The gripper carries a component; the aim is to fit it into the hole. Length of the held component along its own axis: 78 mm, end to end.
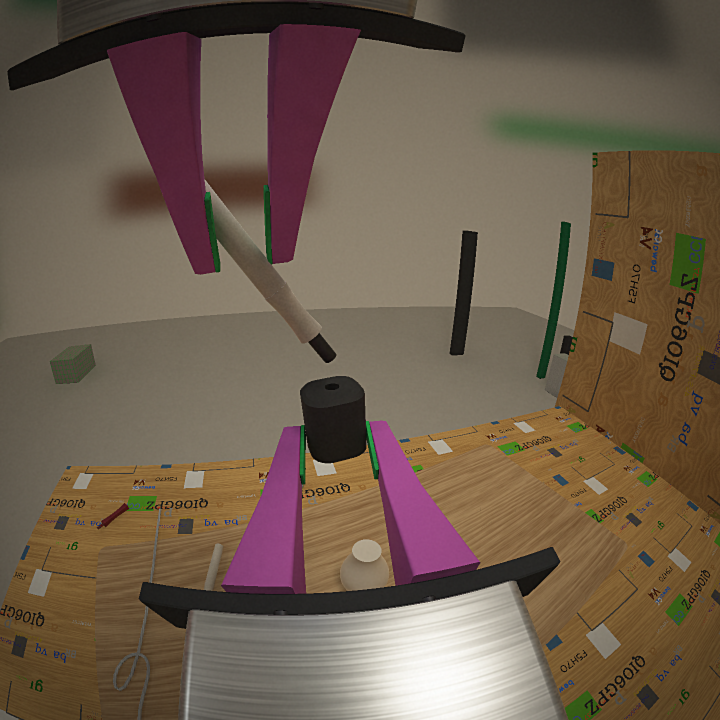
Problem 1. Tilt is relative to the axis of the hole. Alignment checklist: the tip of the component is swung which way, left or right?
right
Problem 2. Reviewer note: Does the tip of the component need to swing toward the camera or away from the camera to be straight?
The tip needs to swing 6° toward the camera.
